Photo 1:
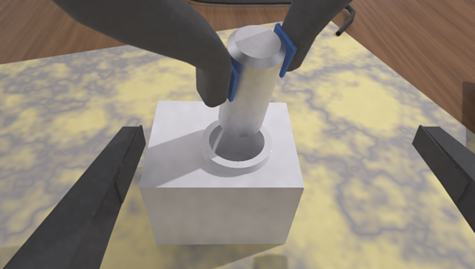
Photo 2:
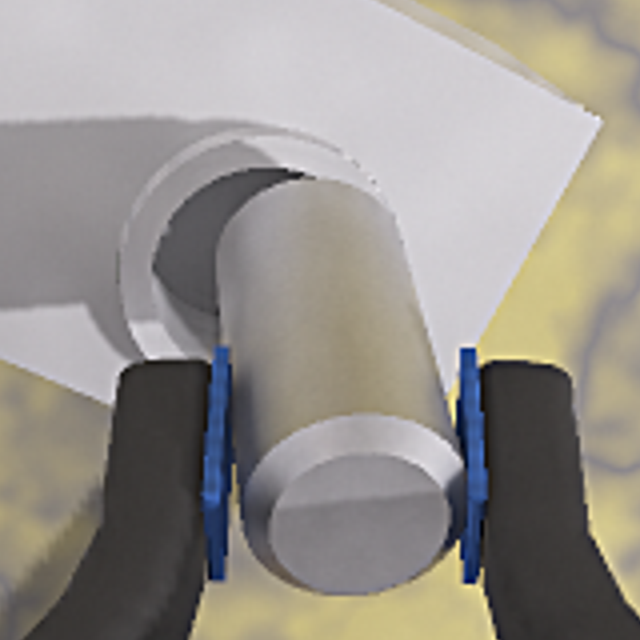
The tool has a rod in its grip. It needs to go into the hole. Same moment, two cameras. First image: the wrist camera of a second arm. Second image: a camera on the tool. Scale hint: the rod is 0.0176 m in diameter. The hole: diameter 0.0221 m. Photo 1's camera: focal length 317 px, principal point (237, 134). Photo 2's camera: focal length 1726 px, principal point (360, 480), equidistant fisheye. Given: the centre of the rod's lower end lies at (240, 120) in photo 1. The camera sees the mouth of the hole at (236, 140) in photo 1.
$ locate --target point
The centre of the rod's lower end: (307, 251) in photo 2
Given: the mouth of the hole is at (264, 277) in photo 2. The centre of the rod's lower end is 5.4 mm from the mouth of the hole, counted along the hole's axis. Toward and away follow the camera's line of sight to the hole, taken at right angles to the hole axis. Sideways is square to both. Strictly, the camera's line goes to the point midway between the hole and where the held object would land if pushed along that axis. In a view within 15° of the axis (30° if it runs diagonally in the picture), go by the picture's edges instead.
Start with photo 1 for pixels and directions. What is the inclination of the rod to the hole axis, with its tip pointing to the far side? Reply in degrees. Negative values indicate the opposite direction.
12
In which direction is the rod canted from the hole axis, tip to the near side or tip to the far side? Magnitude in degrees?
12 degrees to the far side
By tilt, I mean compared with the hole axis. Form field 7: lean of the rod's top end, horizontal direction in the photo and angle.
Right, 5°
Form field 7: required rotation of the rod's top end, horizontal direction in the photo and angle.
Left, 5°
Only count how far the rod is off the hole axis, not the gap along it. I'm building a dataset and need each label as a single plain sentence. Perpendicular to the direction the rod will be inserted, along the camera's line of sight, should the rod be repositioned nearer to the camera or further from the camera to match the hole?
It should be repositioned nearer to the camera.
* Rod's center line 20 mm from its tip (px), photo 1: (247, 88)
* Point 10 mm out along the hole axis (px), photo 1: (238, 121)
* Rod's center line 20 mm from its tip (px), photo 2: (330, 369)
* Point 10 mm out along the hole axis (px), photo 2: (277, 309)
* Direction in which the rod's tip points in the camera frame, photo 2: [-0.12, -0.61, 0.79]
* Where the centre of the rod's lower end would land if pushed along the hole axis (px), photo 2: (299, 234)
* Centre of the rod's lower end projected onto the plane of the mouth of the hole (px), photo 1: (239, 130)
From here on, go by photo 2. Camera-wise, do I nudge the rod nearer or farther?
farther
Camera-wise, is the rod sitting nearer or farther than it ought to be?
nearer
